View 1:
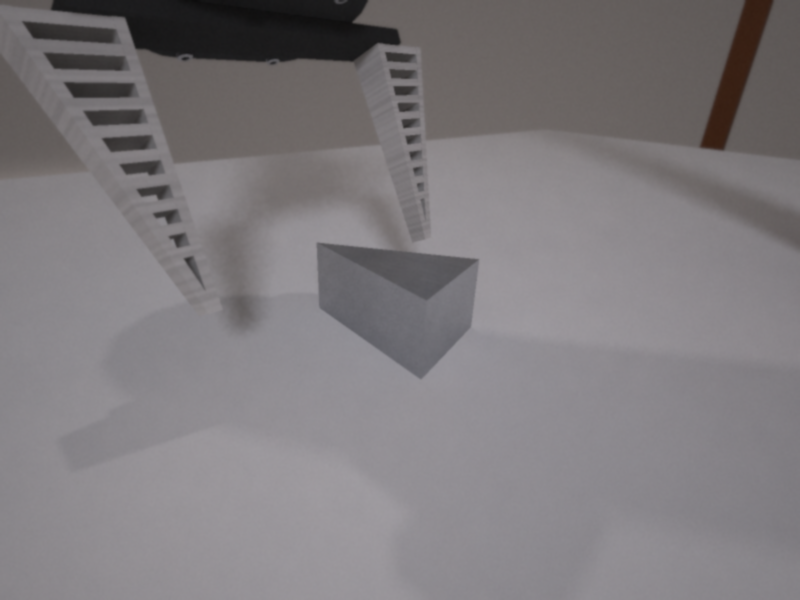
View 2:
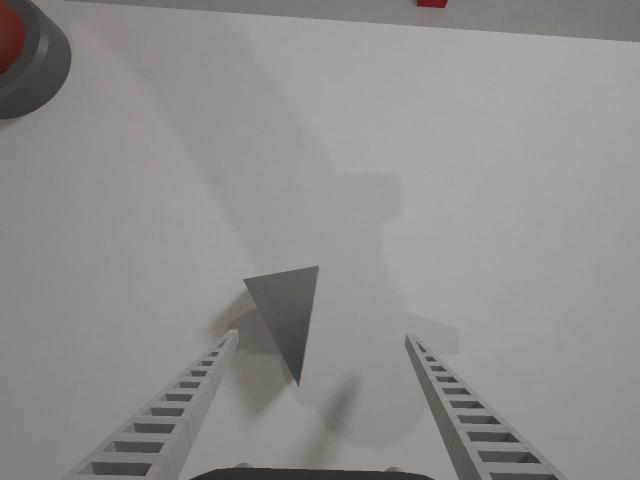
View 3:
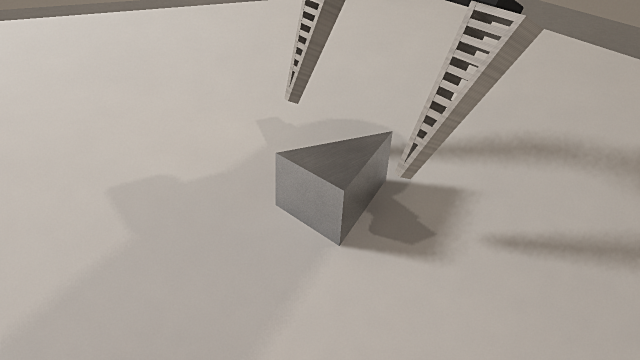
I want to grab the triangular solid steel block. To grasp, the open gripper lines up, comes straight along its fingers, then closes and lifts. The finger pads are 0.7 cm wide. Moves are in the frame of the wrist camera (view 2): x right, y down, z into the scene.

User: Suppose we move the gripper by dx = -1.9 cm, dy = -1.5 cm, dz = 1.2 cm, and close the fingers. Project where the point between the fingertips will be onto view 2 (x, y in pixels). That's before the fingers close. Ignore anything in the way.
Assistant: (289, 303)

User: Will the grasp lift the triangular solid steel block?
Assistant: Yes

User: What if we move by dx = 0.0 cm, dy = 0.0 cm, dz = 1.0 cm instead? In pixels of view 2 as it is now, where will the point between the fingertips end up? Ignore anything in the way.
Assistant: (321, 330)

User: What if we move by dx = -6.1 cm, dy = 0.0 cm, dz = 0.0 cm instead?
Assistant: (206, 337)

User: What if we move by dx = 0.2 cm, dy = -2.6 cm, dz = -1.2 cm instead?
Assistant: (325, 292)

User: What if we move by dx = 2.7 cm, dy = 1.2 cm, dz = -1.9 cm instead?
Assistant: (379, 379)
